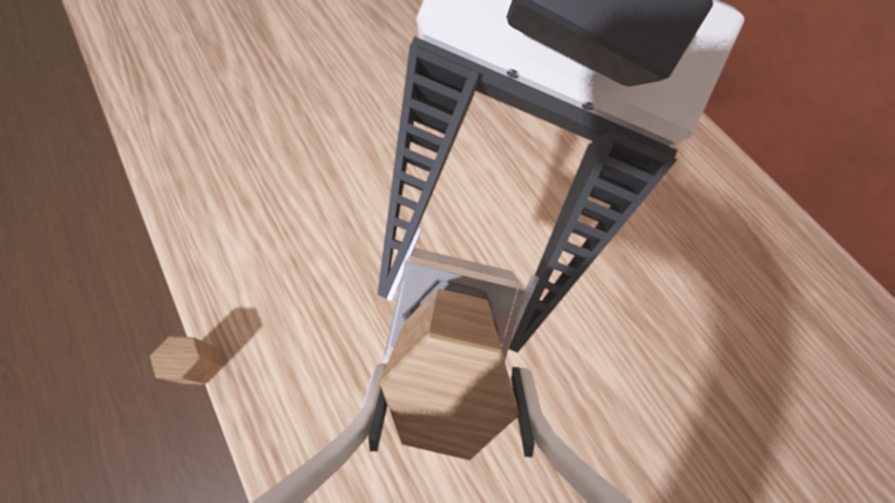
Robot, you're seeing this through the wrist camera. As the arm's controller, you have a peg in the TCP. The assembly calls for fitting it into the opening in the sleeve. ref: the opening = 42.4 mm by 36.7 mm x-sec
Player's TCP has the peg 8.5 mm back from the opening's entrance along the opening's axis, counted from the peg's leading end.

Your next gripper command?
It's lined up and straight, so slide it straight in.
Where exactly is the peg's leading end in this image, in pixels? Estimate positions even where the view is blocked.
(452, 334)
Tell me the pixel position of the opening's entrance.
(452, 327)
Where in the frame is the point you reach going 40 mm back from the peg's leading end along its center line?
(450, 383)
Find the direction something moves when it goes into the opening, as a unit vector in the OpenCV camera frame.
[0.03, -0.17, 0.99]
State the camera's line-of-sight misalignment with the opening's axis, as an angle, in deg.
21°
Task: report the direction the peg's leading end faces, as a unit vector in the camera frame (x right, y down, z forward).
[0.03, -0.17, 0.99]
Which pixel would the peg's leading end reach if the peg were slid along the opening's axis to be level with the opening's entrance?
(452, 326)
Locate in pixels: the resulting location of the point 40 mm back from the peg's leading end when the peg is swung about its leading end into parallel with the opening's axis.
(450, 383)
